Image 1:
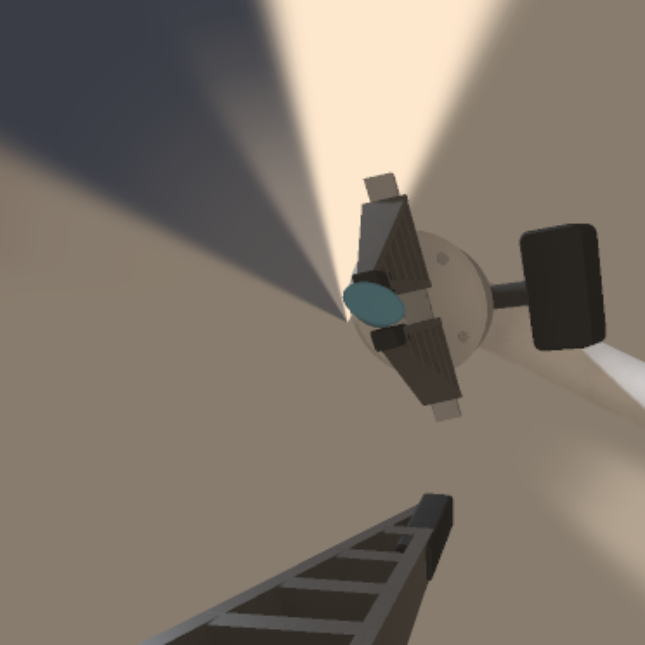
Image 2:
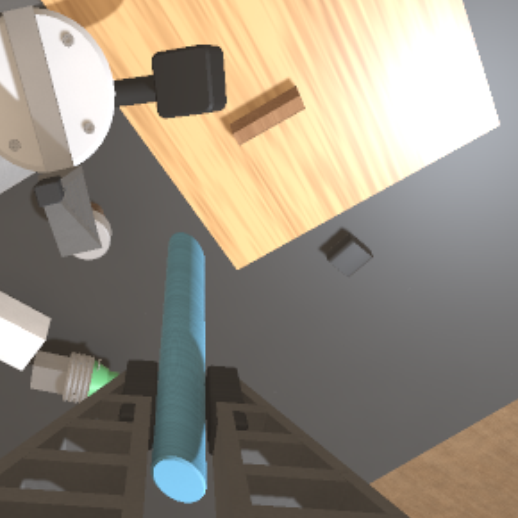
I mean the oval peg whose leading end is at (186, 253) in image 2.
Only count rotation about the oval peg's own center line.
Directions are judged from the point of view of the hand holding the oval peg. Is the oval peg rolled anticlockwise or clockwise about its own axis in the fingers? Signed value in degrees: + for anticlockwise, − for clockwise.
29
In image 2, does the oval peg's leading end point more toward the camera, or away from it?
Away
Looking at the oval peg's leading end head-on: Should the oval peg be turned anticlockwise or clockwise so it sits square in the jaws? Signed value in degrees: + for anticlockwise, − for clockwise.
29
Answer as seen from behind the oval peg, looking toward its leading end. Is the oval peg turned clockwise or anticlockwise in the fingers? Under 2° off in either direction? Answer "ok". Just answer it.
Anticlockwise
